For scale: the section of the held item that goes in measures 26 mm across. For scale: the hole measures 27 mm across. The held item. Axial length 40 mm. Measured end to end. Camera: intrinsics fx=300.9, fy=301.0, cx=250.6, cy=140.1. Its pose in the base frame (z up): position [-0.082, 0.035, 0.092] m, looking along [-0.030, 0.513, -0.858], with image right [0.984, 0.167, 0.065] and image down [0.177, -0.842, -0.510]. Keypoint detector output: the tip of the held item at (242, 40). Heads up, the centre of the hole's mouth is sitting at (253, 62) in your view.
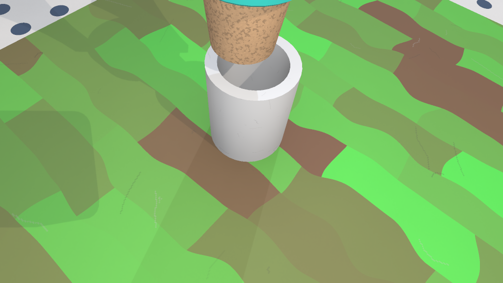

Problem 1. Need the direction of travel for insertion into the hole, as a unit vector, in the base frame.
[0.00, 0.00, -1.00]

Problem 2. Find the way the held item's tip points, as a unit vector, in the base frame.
[-0.02, 0.00, -1.00]

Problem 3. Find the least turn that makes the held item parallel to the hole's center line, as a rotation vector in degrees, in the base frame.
[0, -1, 0]

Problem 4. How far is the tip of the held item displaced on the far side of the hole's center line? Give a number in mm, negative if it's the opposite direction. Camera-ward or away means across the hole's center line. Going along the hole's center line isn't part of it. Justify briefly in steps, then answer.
Tip at (242, 40), hole at (253, 62)
Gap along the axis ≈ 9.1 mm
Pushed straight in, it lands at (241, 60)
Its miss has a component of 0.5 px away from the camera
Scale that way ≈ 1.97 px/mm
Offset = 0.5 / 1.97 = 0.3 mm
Answer: 0.3

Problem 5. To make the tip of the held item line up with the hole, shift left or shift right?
Right

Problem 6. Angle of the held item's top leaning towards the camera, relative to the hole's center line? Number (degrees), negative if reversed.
0

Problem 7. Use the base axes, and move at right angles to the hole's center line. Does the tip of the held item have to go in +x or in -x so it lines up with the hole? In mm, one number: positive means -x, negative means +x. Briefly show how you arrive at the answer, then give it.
Move right ≈ 4.4 mm, along [0.99, 0.12, 0.00]
Move away from the camera ≈ -0.3 mm, along [-0.12, 0.99, 0.00]
x: 4.4 × 0.99 + -0.3 × -0.12 = 4.4 mm
Answer: -4.4

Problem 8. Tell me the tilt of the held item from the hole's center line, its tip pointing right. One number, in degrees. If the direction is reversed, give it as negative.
-1

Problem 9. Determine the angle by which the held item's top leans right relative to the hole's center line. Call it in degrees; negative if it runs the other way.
1
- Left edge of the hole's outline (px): (217, 58)
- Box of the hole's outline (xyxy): [216, 36, 290, 90]
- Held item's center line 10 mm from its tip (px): (244, 15)
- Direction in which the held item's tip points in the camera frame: [-0.09, 0.50, 0.86]
